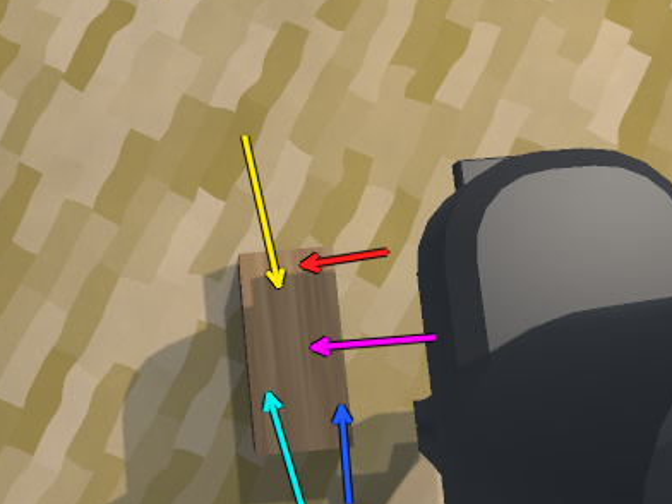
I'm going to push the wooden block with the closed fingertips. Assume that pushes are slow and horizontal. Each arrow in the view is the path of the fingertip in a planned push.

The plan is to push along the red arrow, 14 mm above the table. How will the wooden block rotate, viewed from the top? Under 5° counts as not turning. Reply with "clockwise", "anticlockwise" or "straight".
anticlockwise
